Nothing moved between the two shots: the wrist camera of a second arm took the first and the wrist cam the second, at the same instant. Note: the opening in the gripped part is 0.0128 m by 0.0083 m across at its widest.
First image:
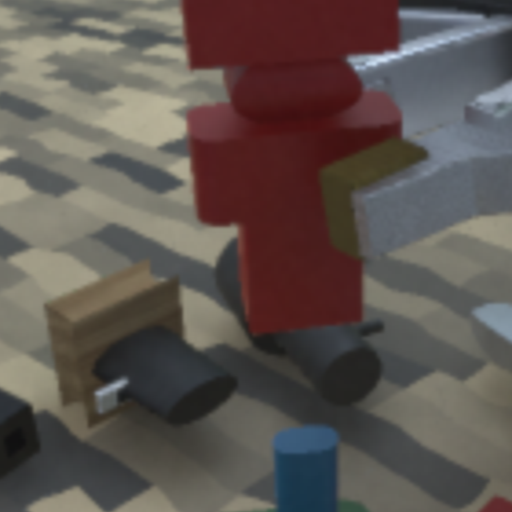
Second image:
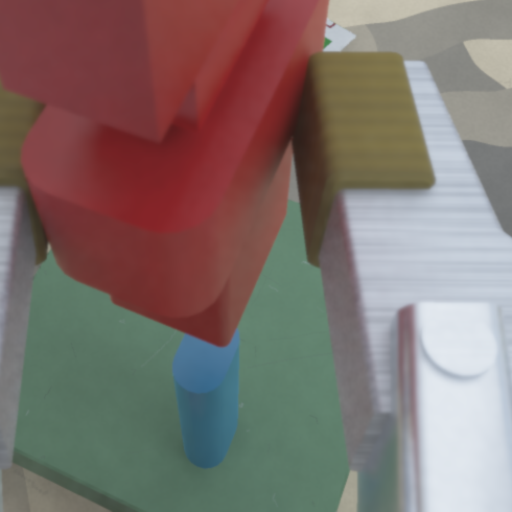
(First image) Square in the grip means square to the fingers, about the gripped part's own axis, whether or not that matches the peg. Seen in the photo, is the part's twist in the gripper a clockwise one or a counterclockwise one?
It's a clockwise twist.
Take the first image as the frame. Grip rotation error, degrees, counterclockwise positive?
-25°
